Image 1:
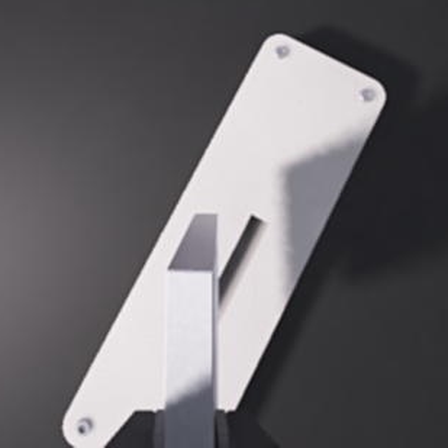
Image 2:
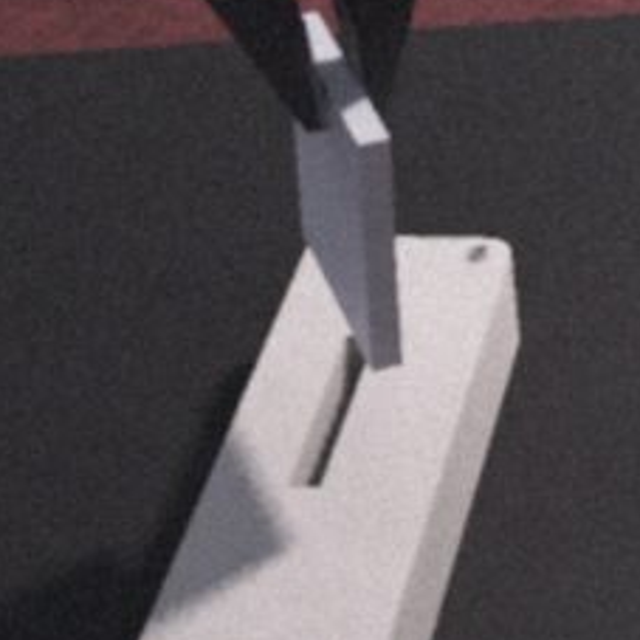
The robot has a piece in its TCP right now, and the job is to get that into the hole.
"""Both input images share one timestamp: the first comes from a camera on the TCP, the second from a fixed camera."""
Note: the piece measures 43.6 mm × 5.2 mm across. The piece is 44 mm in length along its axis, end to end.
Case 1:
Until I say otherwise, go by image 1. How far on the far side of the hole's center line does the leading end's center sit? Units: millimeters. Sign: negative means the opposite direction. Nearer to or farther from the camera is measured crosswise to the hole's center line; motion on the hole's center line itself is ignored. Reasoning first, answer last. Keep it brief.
Image 1: leading end at [206, 317], hole at [223, 290]
Image 2: leading end at [351, 299], hole at [333, 408]
Let g be the gap along the axis, d the offset away from image 1's camera, and s the offset to the right in image 1
s ≈ -4.8 mm
In image 1 it looks 4.7 mm out along the axis: 0.34 g + 0.94 d + 0.06 s = 4.7
In image 2 it looks 17.8 mm out along the axis: 0.81 g + 0.56 d - 0.15 s = 17.8
Solving: g = 23.2 mm, d = -3.1 mm
=> -3.1
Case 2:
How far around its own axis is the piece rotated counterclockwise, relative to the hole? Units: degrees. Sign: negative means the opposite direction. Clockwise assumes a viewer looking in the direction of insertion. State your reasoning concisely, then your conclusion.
Across its leading end, its midline runs from [194, 316] to [218, 317]
Matched to the hole, that would run from [195, 310] to [216, 323]
So it's rolled about 28° counterclockwise
=> 28
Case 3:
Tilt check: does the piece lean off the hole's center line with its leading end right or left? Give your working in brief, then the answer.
Leading end at [206, 317]
30 mm back along its center line: [196, 408]
If it were straight, that would be at [206, 415]
The difference has a component of 9.7 px left
At about 7.29 px/mm, that's 9.7 / 7.29 = 1.3 mm
Its rear end leans asin(1.3 / 30) = 2° that way, so its leading end points right
=> right
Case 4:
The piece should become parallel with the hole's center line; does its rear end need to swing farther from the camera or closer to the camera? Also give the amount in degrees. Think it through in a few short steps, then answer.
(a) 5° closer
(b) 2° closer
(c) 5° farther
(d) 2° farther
If it were straight, the piece would be seen about 23° from end-on
It's seen about 21° from end-on
Its rear end leans 23 - 21 = 2° closer to the camera, so its leading end points farther from the camera
=> d
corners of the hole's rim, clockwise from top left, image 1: [251, 213], [269, 223], [195, 370], [176, 359]
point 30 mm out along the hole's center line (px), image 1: [231, 347]
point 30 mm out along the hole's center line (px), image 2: [313, 265]
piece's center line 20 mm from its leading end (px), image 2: [344, 200]
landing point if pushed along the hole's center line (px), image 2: [366, 409]
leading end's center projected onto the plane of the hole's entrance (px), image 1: [205, 279]
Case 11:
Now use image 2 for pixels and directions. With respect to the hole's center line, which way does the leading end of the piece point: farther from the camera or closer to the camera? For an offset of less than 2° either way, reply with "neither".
neither
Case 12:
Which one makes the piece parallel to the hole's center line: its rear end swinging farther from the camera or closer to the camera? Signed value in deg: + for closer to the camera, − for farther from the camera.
-1
